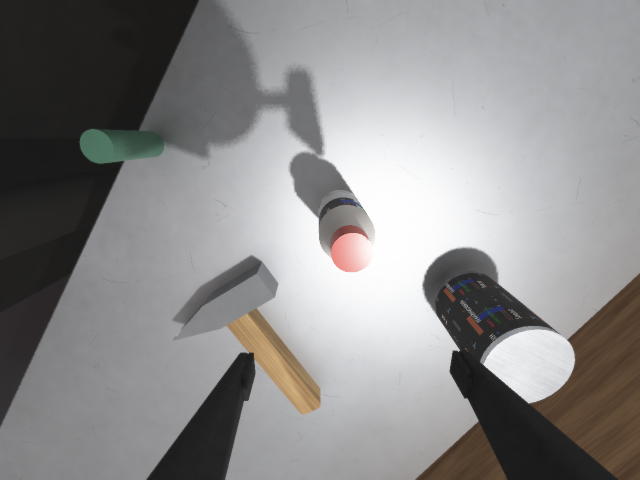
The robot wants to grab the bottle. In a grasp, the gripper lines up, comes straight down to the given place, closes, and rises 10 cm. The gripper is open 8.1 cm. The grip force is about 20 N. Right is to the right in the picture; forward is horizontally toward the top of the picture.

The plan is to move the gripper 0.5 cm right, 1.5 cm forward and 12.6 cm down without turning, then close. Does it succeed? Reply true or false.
true

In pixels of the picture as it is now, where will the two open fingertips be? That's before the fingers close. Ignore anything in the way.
(291, 235) and (394, 234)

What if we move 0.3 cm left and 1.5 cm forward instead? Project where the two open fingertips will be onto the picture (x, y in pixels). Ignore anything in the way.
(245, 332) and (448, 330)

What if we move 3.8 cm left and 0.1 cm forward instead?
(163, 361) and (359, 359)

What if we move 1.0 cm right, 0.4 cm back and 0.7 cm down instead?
(282, 360) and (466, 358)

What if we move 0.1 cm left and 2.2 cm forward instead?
(249, 317) and (455, 315)
